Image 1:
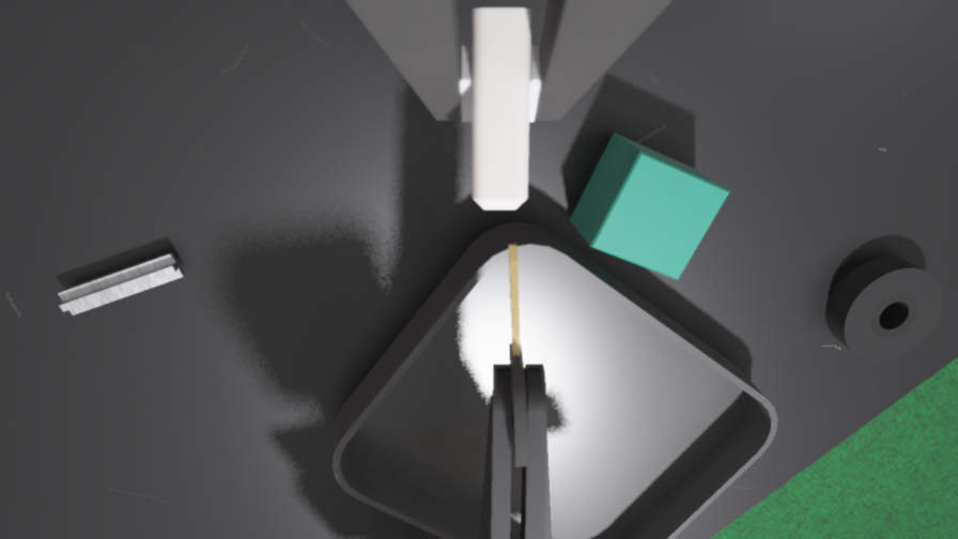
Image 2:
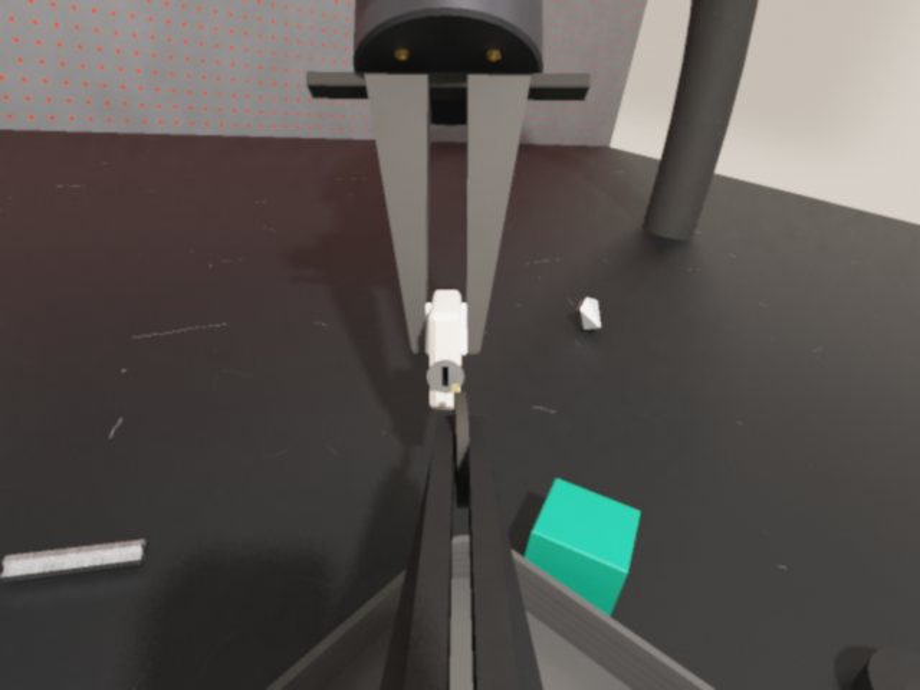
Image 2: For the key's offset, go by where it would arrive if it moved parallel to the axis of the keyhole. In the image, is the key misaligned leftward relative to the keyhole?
No
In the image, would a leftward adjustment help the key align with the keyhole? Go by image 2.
Yes
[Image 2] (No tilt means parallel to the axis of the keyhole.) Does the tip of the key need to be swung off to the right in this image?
Yes.
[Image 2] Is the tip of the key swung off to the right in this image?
No.
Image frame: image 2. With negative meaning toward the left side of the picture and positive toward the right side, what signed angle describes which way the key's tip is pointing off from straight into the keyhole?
-2°
